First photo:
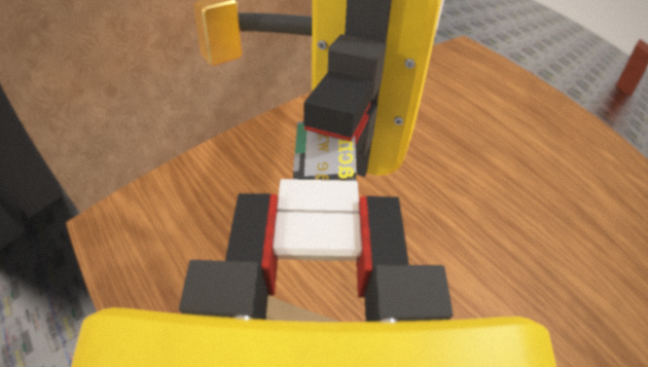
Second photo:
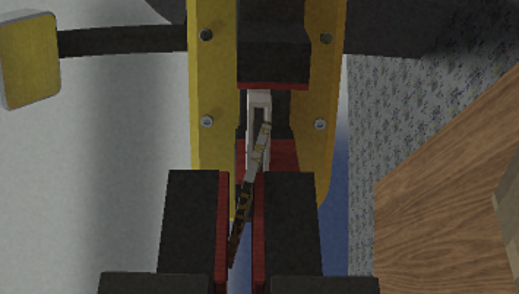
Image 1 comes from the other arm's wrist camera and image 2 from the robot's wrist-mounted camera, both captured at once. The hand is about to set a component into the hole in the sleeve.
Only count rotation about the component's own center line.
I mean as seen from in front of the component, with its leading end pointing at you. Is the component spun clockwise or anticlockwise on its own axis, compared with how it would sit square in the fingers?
anticlockwise
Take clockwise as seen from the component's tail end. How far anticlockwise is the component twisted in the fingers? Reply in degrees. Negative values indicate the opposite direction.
-11
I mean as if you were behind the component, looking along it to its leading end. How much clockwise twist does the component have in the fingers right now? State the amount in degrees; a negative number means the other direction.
11
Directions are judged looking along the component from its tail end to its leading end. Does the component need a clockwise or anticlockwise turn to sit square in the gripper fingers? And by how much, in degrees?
11 deg anticlockwise
